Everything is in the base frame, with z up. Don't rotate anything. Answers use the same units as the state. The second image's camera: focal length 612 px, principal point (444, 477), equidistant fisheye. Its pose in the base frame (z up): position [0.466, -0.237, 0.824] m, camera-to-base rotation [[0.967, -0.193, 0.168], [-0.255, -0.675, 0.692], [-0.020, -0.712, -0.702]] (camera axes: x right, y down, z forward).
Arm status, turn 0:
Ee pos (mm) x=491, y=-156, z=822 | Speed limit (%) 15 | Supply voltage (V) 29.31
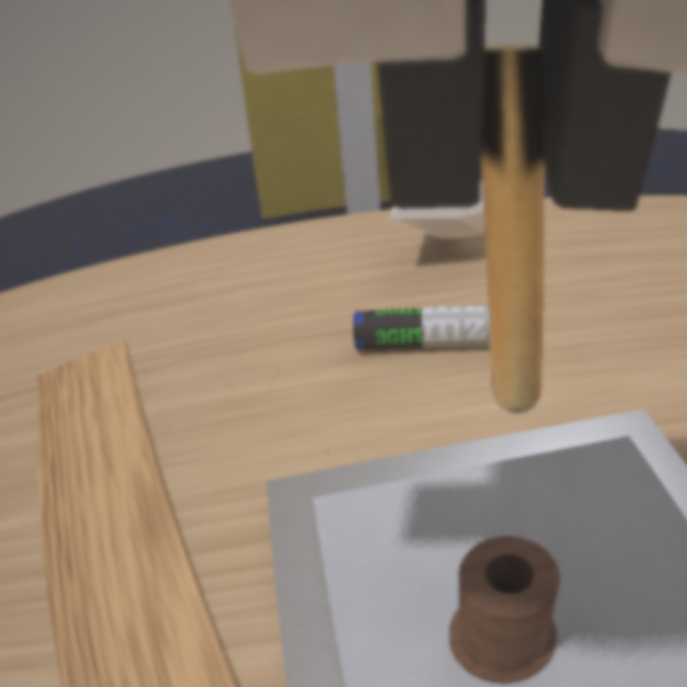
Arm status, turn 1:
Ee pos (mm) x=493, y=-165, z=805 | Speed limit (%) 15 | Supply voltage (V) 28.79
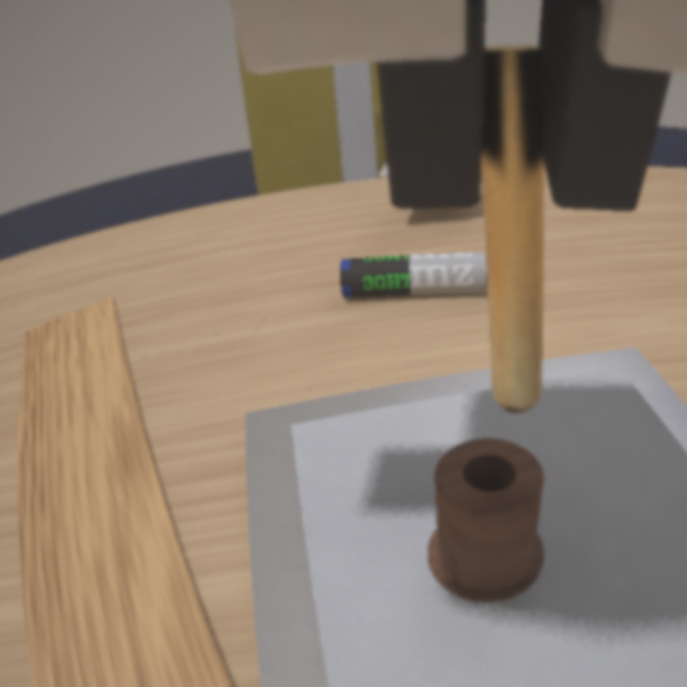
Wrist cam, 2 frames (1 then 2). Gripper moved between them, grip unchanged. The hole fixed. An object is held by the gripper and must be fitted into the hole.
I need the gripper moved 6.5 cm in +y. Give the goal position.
x=493, y=-100, z=805
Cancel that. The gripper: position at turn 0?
x=491, y=-156, z=822
